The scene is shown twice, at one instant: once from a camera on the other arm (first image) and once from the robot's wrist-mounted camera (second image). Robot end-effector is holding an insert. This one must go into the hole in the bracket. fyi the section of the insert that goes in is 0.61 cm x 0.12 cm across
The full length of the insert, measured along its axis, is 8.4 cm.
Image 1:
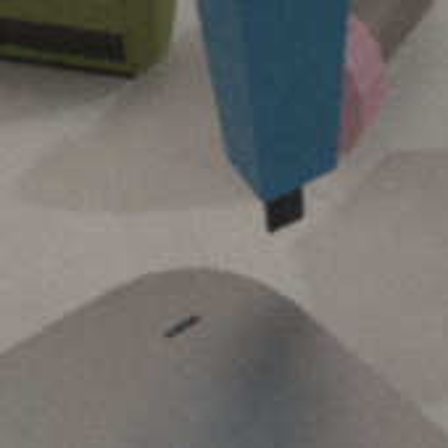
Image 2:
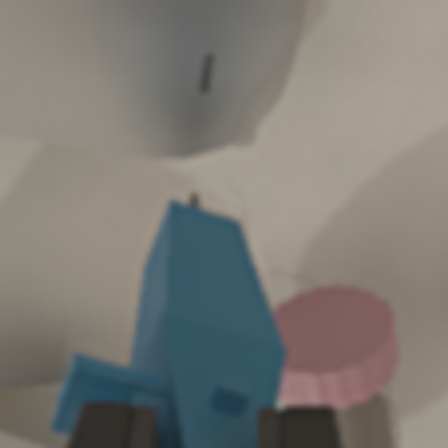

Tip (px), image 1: (285, 224)
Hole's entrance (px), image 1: (181, 326)
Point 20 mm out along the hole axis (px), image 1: (179, 216)
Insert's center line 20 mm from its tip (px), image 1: (277, 110)
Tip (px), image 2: (188, 209)
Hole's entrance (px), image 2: (206, 73)
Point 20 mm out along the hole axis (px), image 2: (208, 137)
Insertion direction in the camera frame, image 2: [-0.06, -0.35, 0.94]
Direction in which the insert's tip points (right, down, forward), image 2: [-0.10, -0.24, 0.97]
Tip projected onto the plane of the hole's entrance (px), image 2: (189, 184)
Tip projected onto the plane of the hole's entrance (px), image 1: (282, 264)

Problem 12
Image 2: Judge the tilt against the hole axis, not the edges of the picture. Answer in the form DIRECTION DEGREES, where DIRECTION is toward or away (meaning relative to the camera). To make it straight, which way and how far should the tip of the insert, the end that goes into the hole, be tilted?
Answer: toward 6

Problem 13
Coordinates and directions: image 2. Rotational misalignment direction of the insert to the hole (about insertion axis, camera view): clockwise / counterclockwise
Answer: clockwise

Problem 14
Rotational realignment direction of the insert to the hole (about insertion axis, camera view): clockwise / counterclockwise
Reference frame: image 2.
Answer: counterclockwise

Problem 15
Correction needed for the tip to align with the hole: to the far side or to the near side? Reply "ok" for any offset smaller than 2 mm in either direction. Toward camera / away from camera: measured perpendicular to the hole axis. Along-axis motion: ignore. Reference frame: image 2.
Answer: Near side

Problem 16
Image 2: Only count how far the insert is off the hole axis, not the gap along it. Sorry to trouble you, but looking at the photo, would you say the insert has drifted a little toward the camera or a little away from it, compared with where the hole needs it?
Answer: away

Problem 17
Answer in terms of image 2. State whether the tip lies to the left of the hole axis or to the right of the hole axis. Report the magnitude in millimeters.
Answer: 3 mm left

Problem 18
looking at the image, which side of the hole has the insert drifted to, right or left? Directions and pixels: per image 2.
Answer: left

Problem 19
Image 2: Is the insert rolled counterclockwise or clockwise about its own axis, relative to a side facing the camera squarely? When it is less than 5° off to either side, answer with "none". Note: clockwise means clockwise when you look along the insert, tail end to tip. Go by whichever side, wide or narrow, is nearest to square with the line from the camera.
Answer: Clockwise

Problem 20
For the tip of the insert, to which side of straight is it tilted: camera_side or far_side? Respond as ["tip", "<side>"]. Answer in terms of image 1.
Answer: ["tip", "far_side"]

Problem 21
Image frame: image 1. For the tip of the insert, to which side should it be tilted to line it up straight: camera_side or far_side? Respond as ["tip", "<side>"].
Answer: ["tip", "camera_side"]
